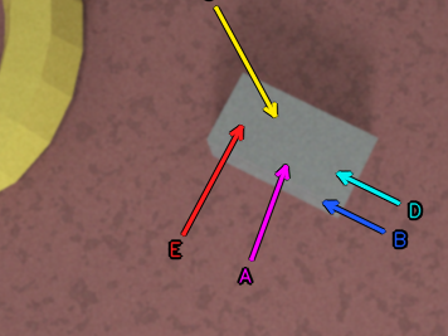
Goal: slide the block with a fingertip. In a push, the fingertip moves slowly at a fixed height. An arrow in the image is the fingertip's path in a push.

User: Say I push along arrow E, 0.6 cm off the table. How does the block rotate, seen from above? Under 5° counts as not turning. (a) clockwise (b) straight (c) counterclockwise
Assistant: a
